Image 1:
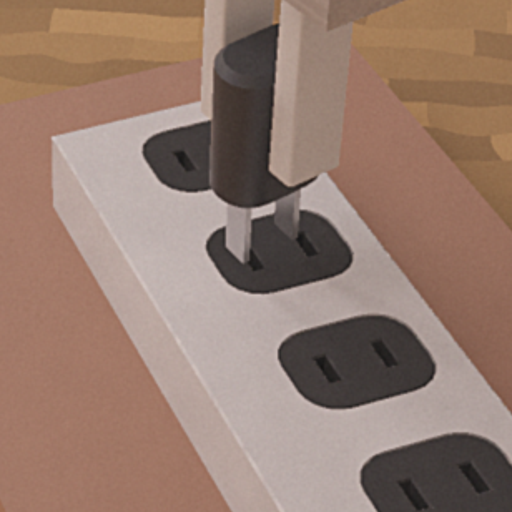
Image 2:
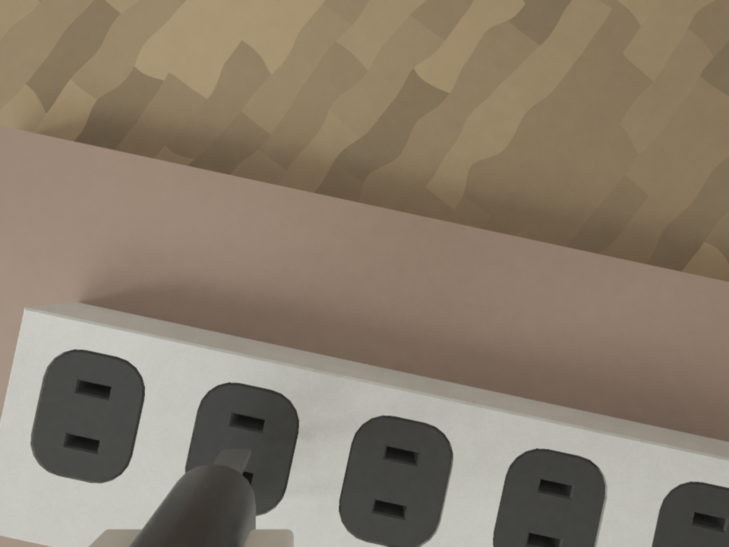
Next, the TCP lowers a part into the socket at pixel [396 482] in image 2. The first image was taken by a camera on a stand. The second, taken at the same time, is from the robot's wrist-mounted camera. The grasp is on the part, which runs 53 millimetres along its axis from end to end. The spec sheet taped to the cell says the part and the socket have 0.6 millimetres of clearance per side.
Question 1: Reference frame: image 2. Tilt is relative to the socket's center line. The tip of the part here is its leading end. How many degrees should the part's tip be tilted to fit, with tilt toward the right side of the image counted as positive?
3.0°
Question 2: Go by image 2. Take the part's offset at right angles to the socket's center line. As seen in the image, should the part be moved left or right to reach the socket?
Right
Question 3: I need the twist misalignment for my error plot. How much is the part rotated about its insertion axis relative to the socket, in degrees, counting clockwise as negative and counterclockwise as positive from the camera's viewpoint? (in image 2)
12.1°
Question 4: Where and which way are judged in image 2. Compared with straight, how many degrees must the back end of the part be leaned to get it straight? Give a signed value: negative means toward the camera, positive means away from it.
-2.1°
